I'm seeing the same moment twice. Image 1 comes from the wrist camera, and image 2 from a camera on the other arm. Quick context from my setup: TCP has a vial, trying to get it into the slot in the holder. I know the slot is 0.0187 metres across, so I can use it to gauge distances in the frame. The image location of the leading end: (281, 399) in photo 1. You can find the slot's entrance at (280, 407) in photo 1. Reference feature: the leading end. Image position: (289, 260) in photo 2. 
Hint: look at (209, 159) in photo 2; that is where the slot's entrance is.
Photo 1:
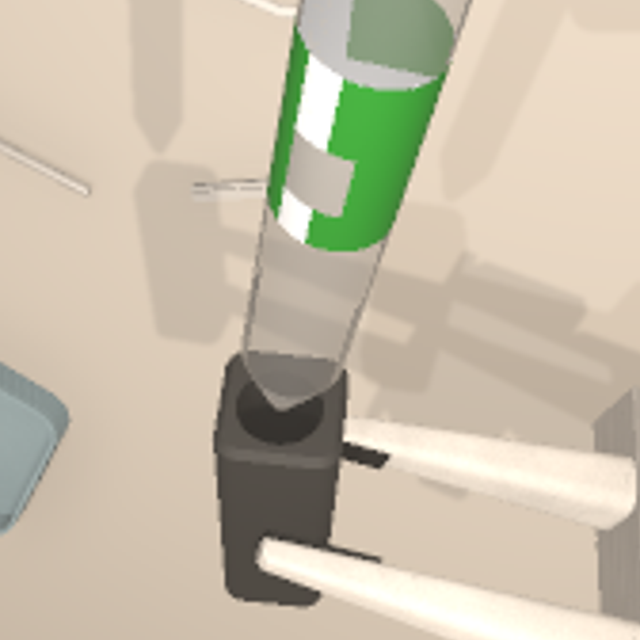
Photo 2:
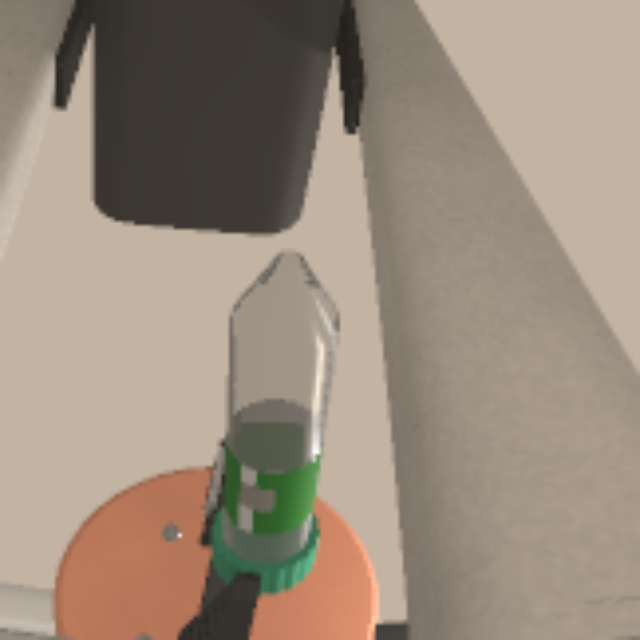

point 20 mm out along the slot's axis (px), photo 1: (281, 349)
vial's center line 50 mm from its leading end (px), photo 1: (327, 220)
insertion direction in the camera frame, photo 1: [-0.07, 0.46, 0.88]
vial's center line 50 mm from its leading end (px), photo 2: (276, 423)
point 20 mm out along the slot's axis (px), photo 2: (201, 235)
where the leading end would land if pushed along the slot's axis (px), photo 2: (307, 173)
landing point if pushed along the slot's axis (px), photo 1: (279, 463)
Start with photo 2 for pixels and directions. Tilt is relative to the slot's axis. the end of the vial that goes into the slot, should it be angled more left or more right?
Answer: right
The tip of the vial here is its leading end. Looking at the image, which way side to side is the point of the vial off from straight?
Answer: Left
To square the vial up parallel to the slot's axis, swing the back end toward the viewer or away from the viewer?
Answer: away
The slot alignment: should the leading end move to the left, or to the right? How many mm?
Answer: left, 14 mm
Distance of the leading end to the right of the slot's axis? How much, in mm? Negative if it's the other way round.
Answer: 14
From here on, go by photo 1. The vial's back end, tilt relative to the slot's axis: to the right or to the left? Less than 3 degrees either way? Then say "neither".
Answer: right
